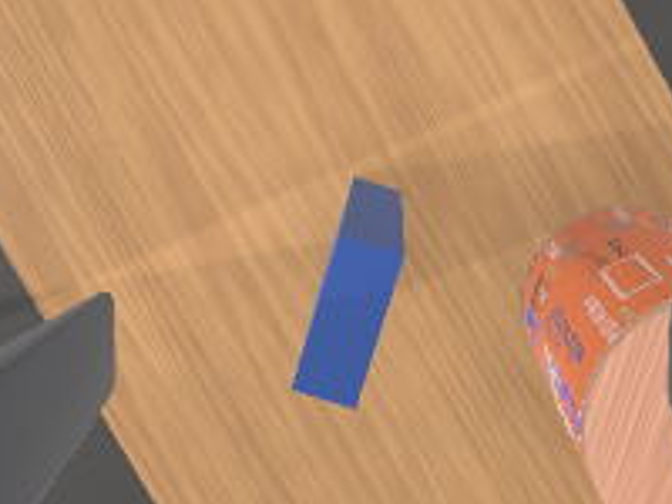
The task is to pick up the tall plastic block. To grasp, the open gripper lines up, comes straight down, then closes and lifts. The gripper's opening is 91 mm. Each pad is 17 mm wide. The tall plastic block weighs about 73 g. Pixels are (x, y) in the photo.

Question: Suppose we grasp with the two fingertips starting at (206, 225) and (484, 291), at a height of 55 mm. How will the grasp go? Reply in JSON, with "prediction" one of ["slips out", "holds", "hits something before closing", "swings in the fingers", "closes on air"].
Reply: {"prediction": "holds"}
